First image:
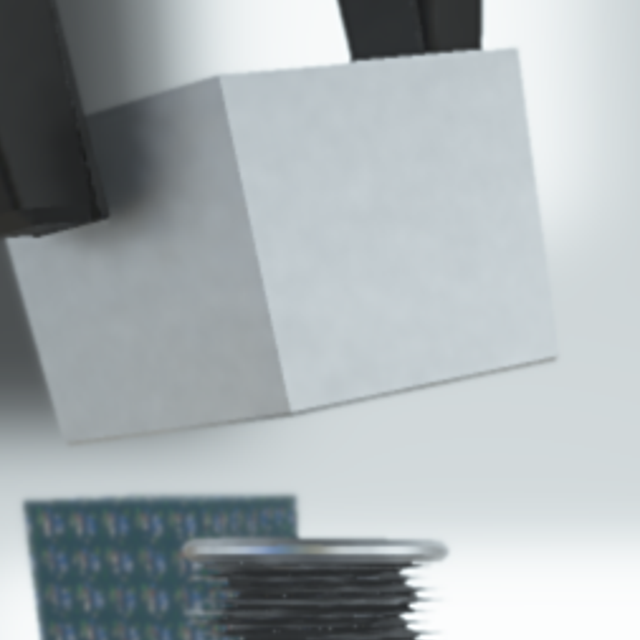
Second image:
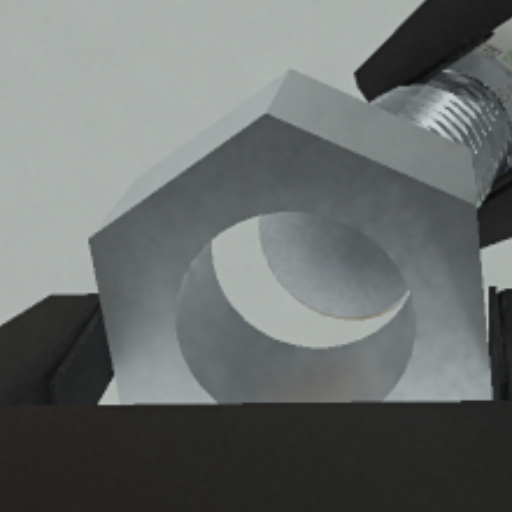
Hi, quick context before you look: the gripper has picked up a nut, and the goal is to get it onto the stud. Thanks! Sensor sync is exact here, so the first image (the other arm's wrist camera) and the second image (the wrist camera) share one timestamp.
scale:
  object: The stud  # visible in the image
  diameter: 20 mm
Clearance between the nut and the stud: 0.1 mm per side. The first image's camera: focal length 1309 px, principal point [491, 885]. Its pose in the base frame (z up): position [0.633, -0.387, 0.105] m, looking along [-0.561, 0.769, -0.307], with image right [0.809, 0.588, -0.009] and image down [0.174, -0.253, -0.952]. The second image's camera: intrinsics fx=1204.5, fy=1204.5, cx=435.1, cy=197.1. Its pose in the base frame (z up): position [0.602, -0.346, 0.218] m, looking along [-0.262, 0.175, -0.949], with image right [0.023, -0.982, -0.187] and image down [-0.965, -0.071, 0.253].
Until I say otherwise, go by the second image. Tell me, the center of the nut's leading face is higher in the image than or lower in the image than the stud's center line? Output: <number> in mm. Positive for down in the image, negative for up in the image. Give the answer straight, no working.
-1.7

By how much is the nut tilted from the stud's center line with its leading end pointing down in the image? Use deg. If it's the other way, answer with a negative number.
-1.3

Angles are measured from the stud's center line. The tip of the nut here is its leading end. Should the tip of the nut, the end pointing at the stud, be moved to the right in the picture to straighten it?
Yes

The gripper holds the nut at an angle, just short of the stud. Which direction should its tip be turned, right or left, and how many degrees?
Right, 14.3 degrees

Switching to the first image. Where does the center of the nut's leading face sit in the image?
[324, 393]

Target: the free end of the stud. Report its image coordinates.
[318, 540]

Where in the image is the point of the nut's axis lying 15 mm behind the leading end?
[275, 151]

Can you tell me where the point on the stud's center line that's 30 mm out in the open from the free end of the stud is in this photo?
[304, 80]

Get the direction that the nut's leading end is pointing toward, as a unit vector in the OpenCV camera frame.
[0.16, 0.90, 0.41]

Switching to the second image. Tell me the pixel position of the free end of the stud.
[341, 237]

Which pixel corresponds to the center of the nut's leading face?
[315, 253]

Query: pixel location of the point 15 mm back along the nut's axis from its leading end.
[298, 315]

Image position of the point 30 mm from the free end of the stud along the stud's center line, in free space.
[223, 351]

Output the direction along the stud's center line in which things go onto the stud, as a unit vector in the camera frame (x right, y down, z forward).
[0.25, -0.28, 0.93]

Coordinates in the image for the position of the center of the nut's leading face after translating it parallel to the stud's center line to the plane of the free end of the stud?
[347, 222]

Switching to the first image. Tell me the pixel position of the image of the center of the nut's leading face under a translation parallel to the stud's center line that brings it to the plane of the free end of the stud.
[328, 539]

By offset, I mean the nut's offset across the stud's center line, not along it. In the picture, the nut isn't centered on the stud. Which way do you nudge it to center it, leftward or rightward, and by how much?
Leftward, 0.8 mm
